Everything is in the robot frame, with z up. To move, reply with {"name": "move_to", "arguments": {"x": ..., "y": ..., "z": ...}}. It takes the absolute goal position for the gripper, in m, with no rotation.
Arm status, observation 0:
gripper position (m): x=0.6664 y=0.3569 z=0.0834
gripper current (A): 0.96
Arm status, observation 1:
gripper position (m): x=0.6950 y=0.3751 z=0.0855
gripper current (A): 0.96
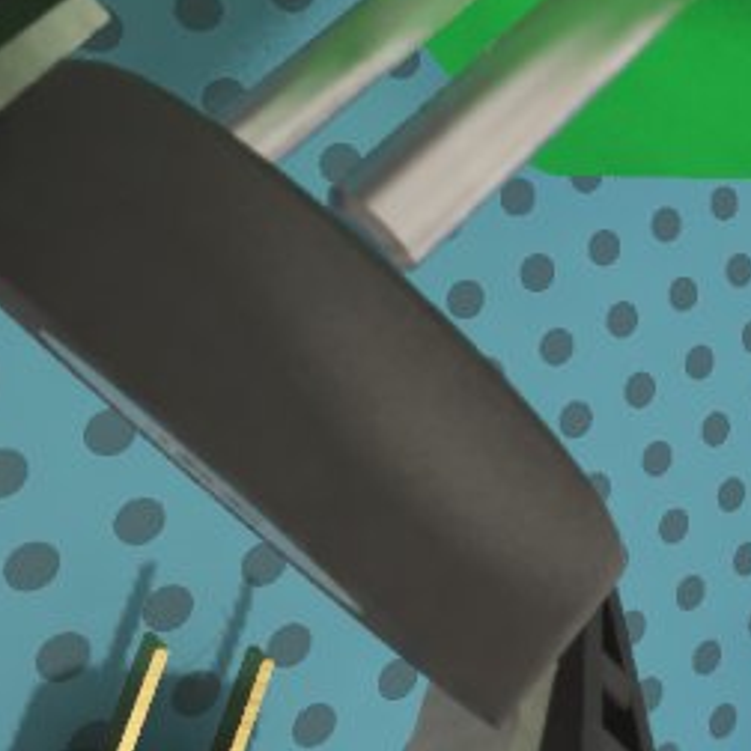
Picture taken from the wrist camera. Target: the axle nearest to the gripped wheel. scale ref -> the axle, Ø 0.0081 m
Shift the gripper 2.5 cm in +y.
{"name": "move_to", "arguments": {"x": 0.6950, "y": 0.4001, "z": 0.0855}}
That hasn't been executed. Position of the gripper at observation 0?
x=0.6664 y=0.3569 z=0.0834
